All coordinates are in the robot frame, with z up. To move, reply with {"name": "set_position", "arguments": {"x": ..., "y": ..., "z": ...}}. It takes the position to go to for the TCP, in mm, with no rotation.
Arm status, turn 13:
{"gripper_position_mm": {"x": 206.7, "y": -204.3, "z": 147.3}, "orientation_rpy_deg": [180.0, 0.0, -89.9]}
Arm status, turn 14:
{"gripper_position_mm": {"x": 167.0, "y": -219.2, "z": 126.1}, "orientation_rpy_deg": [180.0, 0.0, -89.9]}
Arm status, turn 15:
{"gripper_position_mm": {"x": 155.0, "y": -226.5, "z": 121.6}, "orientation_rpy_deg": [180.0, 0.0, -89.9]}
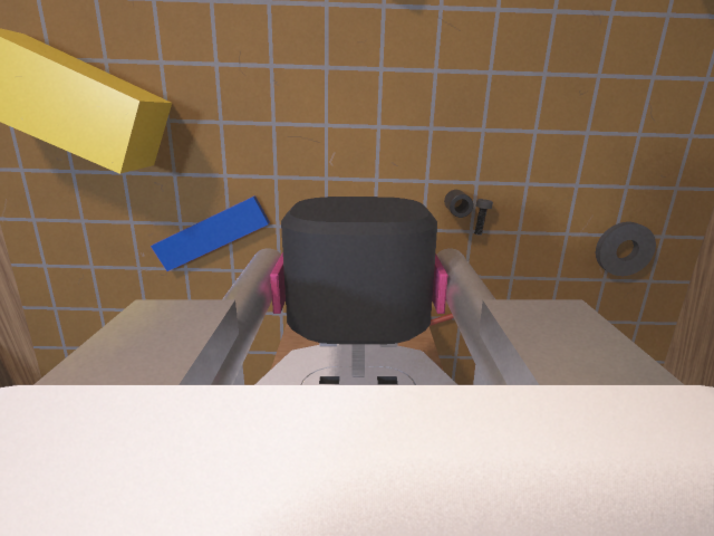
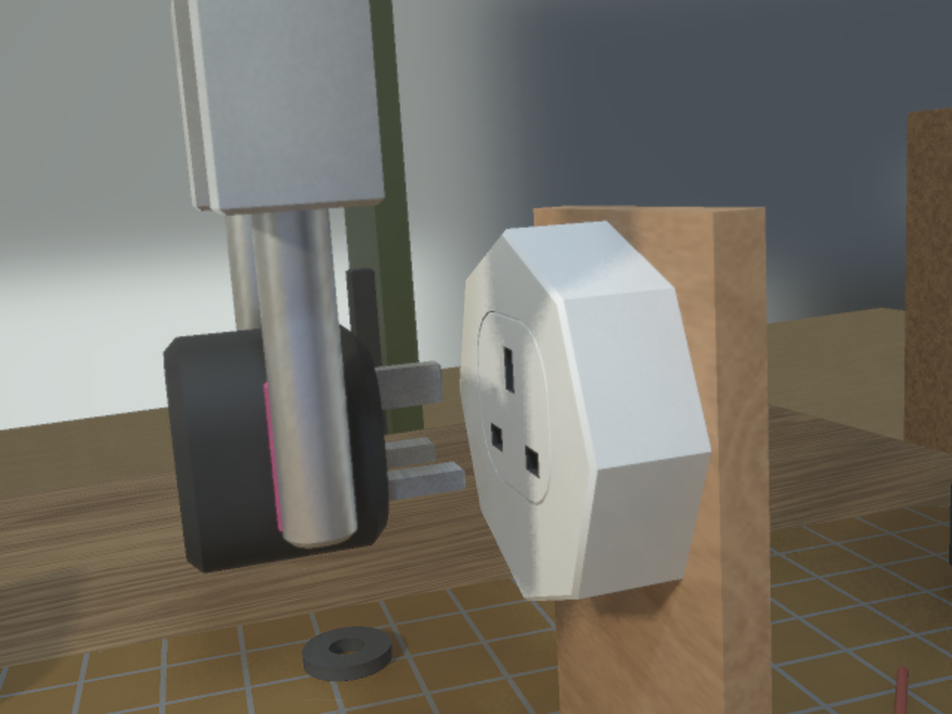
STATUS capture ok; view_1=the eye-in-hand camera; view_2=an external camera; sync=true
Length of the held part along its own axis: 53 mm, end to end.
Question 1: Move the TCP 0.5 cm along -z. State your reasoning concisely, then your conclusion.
Now at {"x": 155.0, "y": -226.5, "z": 121.6}
Move by {"x": 0.0, "y": 0.0, "z": -5.0}
x: 155.0 + 0.0 = 155.0
y: -226.5 + 0.0 = -226.5
z: 121.6 - 5.0 = 116.6
=> {"name": "set_position", "arguments": {"x": 155.0, "y": -226.5, "z": 116.6}}
